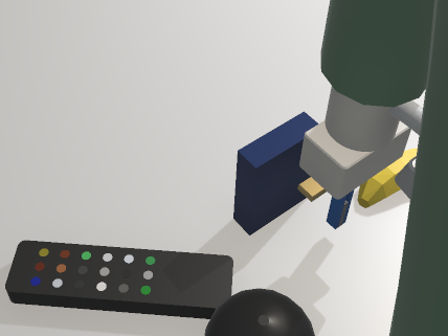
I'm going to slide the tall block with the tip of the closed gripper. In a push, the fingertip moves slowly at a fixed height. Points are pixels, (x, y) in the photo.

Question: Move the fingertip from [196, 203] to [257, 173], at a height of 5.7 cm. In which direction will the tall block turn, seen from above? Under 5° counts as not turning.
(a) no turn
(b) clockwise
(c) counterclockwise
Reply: a
